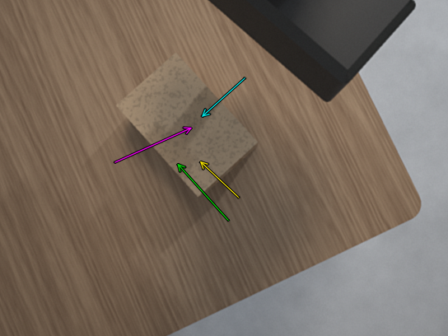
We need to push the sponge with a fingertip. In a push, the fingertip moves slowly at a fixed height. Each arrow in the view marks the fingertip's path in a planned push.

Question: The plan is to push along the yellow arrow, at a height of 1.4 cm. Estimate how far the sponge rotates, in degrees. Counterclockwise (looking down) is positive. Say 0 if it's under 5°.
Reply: -7
